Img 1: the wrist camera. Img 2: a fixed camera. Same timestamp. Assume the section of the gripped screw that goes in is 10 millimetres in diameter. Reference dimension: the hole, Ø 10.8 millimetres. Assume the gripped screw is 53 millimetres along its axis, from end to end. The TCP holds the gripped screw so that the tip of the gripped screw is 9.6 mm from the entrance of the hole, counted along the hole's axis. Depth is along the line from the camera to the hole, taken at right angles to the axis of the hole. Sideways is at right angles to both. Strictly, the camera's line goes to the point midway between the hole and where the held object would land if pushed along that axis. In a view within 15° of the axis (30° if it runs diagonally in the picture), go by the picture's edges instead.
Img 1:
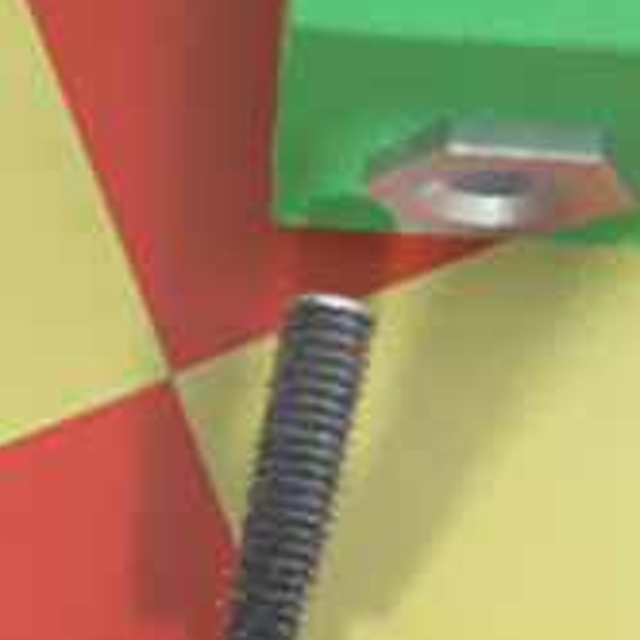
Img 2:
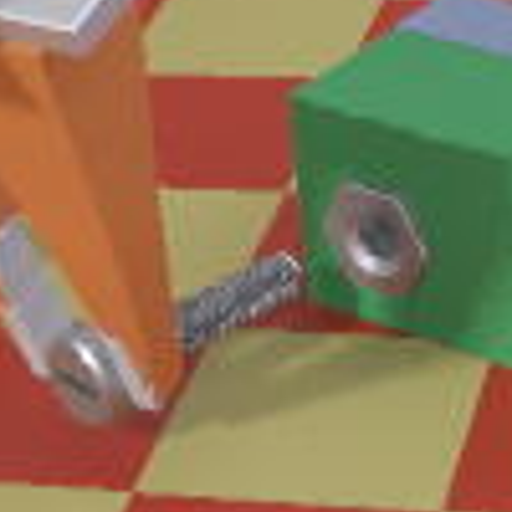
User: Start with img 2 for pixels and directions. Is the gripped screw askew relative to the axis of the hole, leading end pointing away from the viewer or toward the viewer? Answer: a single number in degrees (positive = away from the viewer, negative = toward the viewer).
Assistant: -6
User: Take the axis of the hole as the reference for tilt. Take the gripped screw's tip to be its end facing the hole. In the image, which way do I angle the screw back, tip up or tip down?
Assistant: Tip up
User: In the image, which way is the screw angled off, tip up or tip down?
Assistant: Tip down
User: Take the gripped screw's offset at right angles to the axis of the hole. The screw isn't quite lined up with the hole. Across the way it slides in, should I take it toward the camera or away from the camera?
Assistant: toward
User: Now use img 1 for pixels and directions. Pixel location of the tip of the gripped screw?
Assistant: [332, 308]
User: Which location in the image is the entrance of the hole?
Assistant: [496, 199]
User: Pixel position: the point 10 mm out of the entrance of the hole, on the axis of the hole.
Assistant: [488, 306]
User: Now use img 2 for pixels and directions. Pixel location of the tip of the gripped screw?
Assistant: [287, 273]
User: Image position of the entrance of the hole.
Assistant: [373, 242]
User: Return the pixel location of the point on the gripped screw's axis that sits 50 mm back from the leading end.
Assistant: [88, 377]
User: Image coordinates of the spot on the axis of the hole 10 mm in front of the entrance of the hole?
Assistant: [341, 264]
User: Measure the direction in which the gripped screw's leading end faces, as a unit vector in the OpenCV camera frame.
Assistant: [0.72, -0.42, 0.55]
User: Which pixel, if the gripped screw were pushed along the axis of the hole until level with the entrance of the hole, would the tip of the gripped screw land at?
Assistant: [317, 252]
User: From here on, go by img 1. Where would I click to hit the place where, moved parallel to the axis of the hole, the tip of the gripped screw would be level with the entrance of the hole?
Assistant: [339, 211]
